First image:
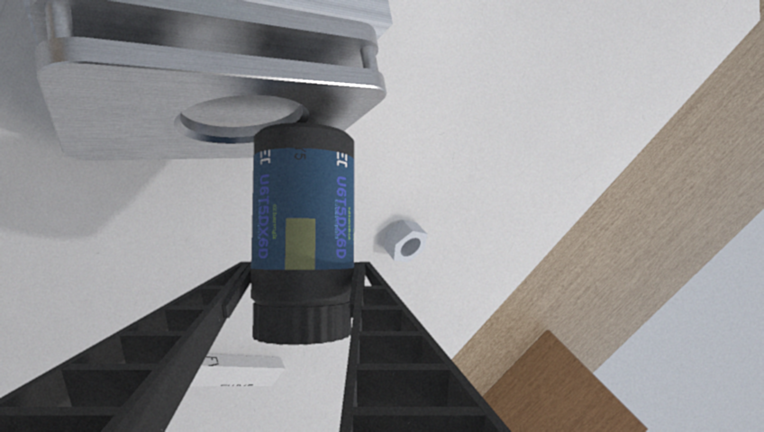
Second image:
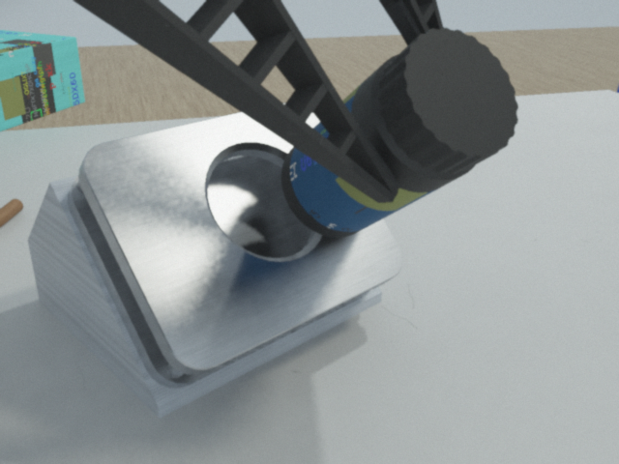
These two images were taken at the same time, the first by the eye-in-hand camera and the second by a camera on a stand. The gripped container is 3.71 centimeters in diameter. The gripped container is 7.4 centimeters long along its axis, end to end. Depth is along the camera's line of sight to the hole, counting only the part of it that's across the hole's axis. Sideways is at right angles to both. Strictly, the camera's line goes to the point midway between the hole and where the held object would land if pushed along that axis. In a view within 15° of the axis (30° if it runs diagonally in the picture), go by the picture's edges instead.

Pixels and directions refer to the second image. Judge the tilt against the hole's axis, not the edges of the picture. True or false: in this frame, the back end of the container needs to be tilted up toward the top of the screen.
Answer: True

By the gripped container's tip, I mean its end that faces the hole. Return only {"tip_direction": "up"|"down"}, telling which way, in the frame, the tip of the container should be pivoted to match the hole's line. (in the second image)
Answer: {"tip_direction": "down"}

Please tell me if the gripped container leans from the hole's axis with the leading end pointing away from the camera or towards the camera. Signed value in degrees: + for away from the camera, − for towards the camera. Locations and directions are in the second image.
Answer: +9

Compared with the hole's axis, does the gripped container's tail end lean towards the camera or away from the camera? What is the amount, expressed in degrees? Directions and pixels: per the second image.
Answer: Towards, 9°

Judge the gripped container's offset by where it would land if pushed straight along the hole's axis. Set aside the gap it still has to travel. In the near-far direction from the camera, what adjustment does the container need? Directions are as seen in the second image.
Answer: Move it nearer the camera.
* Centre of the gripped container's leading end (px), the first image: [305, 135]
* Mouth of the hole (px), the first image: [244, 122]
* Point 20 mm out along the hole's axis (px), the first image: [253, 179]
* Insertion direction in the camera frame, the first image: [-0.17, -0.98, 0.10]
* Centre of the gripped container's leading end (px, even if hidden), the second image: [328, 187]
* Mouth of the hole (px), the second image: [267, 199]
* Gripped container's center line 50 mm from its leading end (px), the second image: [410, 129]
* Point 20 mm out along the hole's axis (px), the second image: [296, 169]
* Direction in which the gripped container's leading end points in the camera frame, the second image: [-0.43, 0.27, 0.86]
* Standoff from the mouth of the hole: 3.1 mm
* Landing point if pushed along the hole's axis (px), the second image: [323, 191]
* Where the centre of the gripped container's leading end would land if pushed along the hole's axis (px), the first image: [303, 127]

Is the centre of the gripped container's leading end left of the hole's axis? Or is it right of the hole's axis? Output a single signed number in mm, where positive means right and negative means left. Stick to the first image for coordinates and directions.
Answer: +20.1

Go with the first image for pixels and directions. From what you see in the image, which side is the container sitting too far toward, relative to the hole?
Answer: The right

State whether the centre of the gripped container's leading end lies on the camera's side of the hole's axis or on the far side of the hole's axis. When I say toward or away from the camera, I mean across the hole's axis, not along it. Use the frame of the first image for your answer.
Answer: Far side

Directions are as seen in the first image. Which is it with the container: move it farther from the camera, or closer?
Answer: Move it closer to the camera, 11.6 mm.
